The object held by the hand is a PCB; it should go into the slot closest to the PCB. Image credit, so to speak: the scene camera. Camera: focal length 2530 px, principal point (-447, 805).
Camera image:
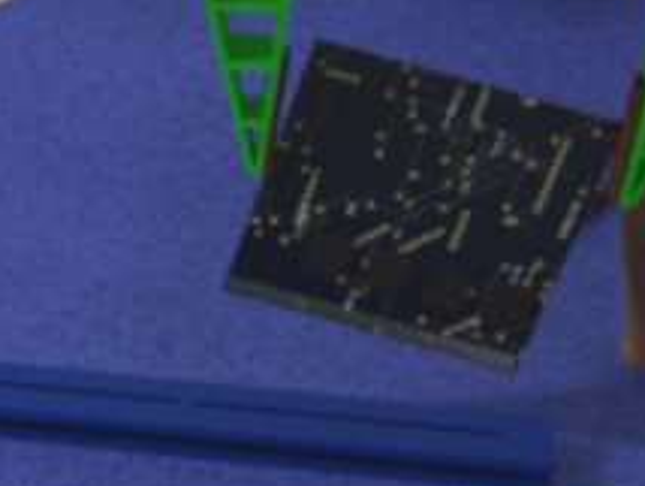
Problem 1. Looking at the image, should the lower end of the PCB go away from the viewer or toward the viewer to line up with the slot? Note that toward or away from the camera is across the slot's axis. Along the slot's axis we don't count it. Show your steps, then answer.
Lower end at (367, 330), slot at (346, 418)
Gap along the axis ≈ 20.6 mm
Pushed straight in, it lands at (351, 407)
Its miss has a component of 11.8 px away from the viewer
Scale that way ≈ 2.19 px/mm
Offset = 11.8 / 2.19 = 5.4 mm
Final answer: toward
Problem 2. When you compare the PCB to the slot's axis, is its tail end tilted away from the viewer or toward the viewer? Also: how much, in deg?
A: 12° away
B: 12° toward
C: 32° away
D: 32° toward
A
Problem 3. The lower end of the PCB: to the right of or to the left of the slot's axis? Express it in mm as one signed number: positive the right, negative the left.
0.5
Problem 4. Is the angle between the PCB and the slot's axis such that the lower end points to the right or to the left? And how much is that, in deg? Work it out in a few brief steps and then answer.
Lower end at (367, 330)
50 mm back along its center line: (453, 122)
If it were straight, that would be at (409, 129)
The difference has a component of 41.5 px to the right
At about 4.73 px/mm, that's 41.5 / 4.73 = 8.8 mm
Its tail end leans asin(8.8 / 50) = 10° that way, so its lower end points to the left
Final answer: left, 10°
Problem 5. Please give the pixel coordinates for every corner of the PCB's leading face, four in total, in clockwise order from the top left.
(227, 289), (508, 369), (509, 372), (227, 291)
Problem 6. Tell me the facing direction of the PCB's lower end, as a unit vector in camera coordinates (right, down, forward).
[-0.21, 0.83, 0.52]
